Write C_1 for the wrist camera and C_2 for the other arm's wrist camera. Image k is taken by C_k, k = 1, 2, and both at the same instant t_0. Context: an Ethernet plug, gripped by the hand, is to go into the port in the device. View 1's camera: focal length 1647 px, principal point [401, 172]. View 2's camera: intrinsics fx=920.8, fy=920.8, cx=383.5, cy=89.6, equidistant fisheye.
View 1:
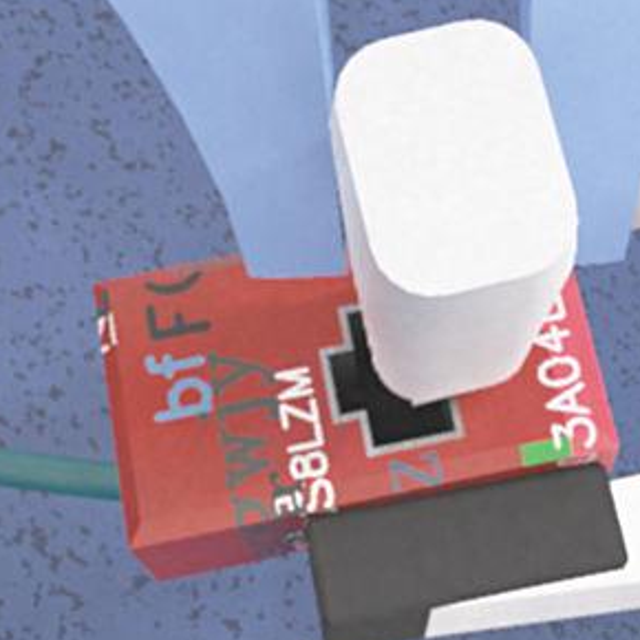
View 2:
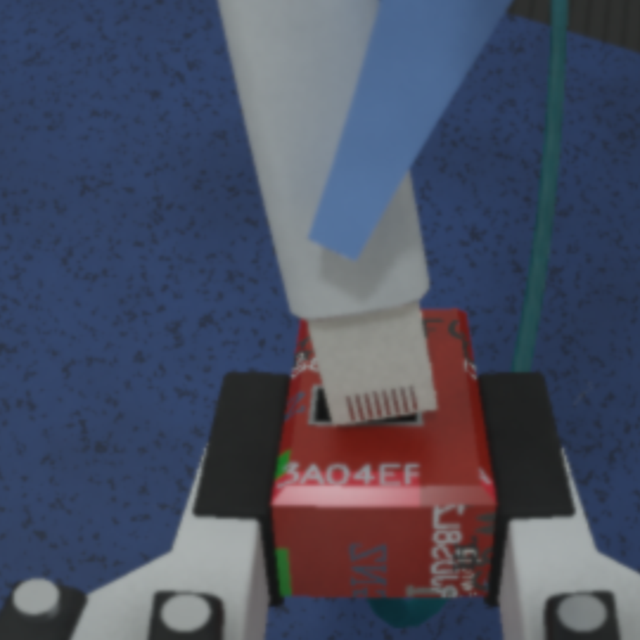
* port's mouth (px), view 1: [400, 371]
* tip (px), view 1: [434, 327]
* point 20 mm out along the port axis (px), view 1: [390, 289]
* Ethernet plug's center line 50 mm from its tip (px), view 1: [452, 179]
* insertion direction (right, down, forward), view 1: [0.04, 0.41, 0.91]
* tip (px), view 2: [384, 402]
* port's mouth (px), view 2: [365, 405]
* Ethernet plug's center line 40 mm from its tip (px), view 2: [313, 65]
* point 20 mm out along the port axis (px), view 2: [364, 256]
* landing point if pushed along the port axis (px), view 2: [384, 422]
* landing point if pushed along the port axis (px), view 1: [434, 338]
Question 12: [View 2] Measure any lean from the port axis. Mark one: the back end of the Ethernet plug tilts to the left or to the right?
left
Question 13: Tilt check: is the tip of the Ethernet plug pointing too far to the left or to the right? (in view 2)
right
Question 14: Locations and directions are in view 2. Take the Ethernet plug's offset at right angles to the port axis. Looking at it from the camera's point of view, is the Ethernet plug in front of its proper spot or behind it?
front
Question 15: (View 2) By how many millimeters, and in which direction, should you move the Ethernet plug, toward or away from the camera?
3.4 mm away from the camera
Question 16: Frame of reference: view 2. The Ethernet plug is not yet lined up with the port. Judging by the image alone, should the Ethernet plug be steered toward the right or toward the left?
Toward the left
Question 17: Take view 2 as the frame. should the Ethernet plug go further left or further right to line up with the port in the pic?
further left
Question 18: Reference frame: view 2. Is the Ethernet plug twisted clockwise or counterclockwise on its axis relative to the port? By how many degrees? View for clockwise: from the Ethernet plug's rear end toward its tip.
counterclockwise, 2 degrees
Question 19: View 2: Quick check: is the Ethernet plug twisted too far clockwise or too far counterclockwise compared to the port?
counterclockwise
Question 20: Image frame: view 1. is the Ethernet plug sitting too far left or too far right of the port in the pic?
too far right
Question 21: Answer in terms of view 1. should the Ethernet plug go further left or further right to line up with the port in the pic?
further left
